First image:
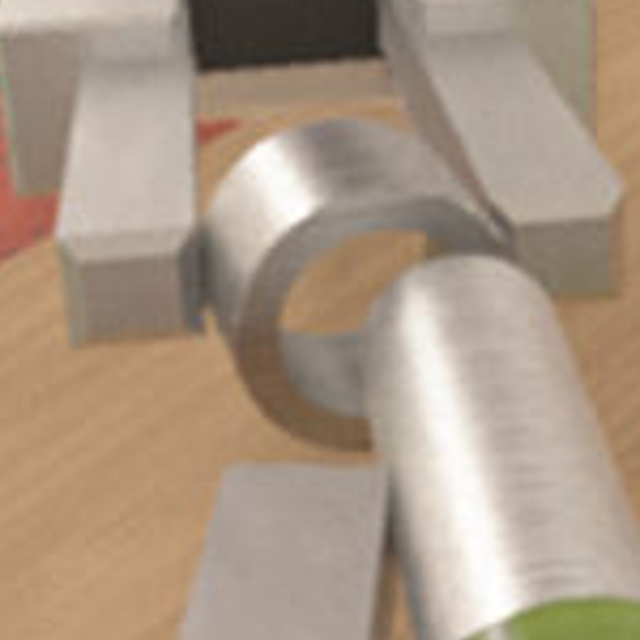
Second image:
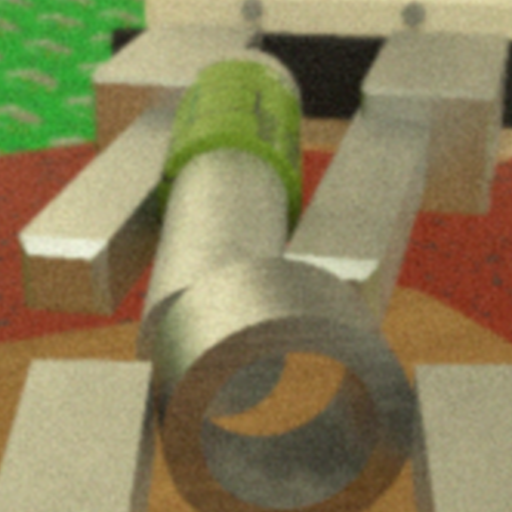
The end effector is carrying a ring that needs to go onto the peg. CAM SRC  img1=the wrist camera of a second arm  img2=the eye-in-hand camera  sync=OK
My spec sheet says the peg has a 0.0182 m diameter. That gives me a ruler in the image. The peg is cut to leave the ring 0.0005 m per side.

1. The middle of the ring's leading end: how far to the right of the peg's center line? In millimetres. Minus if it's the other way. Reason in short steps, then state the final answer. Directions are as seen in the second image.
Leading end at (265, 364), peg at (210, 352)
Gap along the axis ≈ 4.2 mm
Pushed straight on, it lands at (265, 348)
Its miss has a component of 54.6 px right
Scale that way ≈ 8.3 px/mm
Offset = 54.6 / 8.3 = 6.6 mm
Final answer: 6.6
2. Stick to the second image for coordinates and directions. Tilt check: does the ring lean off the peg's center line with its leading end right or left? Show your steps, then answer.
Leading end at (265, 364)
10 mm back along its center line: (279, 404)
If it were straight, that would be at (263, 405)
The difference has a component of 15.8 px right
At about 9.04 px/mm, that's 15.8 / 9.04 = 1.7 mm
Its back end leans asin(1.7 / 10) = 10° that way, so its leading end points left
Final answer: Left
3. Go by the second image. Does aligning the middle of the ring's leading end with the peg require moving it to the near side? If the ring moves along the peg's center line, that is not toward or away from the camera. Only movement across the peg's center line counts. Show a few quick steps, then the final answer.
The second image: leading end at (265, 364), peg at (210, 352)
The first image: leading end at (380, 325), peg at (458, 346)
Let g be the gap along the axis, d the offset away from the second image's camera, and s the offset to the right in the second image
s ≈ 6.6 mm
In the second image it looks 0.7 mm out along the axis: 0.44 g + 0.9 d - 0.04 s = 0.7
In the first image it looks 3.9 mm out along the axis: 0.51 g - 0.85 d + 0.13 s = 3.9
Solving: g = 4.3 mm, d = -1.0 mm
Final answer: No
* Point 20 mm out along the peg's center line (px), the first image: (430, 248)
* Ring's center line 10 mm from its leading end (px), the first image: (351, 277)
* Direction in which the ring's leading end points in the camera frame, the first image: [0.28, 0.52, -0.81]
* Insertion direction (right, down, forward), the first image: [0.11, 0.54, -0.84]
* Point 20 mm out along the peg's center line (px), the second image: (201, 434)
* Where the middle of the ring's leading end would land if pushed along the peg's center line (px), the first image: (385, 347)
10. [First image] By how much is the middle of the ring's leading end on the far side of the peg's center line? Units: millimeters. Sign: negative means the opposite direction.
-1.8
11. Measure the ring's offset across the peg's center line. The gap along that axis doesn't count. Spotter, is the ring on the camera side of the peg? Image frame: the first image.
Yes
